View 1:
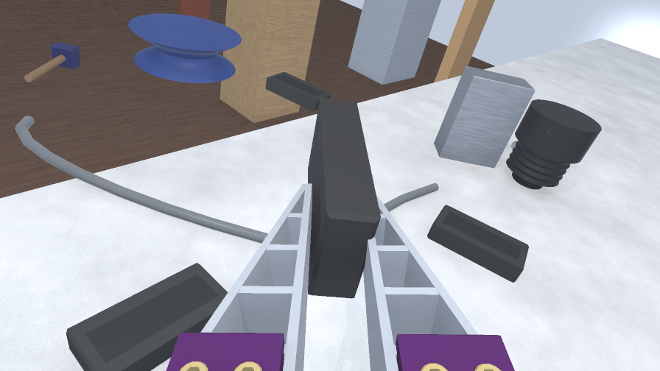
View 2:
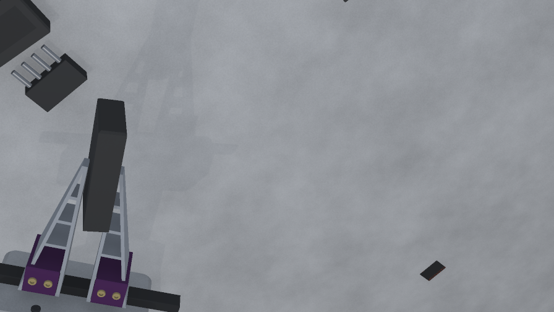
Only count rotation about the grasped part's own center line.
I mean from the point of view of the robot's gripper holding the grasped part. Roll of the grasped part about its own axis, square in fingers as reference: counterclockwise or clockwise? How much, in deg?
Clockwise, 9°
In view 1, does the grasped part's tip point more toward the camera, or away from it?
Away
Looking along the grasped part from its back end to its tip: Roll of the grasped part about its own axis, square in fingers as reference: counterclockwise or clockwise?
Clockwise
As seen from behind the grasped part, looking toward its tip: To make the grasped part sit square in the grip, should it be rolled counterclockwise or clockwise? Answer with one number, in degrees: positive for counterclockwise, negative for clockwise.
9
